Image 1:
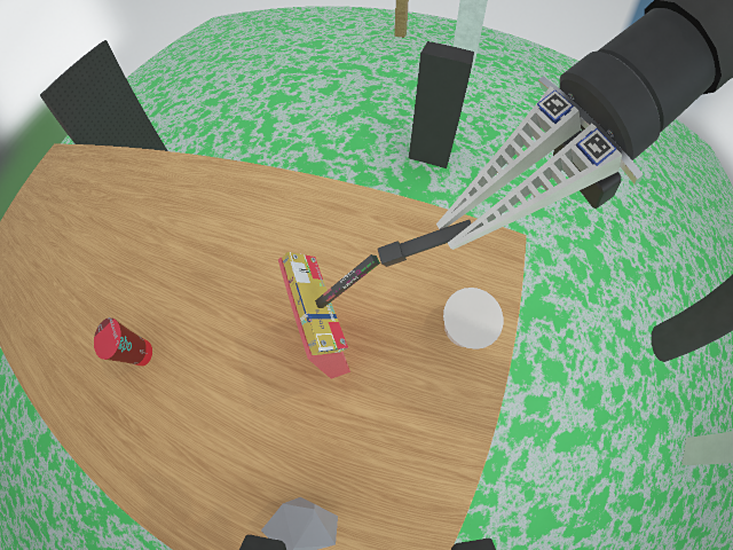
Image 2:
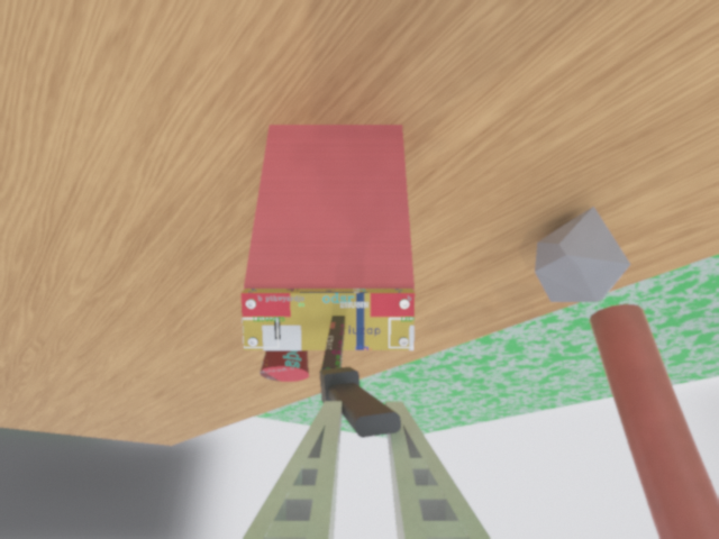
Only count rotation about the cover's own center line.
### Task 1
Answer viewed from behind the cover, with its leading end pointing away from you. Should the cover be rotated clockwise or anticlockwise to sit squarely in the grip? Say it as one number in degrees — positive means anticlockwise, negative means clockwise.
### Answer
-5

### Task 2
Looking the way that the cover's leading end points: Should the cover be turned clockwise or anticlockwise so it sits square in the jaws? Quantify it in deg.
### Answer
clockwise, 5 deg

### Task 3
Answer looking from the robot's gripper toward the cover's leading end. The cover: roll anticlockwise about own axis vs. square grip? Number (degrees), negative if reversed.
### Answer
5
